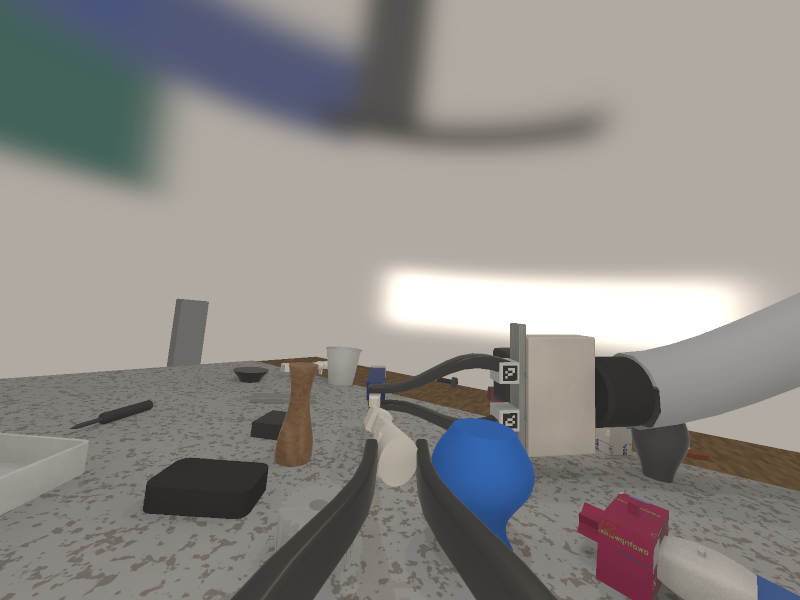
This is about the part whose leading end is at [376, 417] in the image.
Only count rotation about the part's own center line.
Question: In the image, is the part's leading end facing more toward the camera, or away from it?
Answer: away

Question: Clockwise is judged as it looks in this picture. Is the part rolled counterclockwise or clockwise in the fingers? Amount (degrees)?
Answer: clockwise, 24°

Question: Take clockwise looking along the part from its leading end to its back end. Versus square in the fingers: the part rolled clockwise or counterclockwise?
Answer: counterclockwise

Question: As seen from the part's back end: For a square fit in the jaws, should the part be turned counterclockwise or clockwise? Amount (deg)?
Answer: counterclockwise, 24°

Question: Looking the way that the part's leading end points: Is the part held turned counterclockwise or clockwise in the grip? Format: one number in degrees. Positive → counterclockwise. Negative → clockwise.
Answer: -24
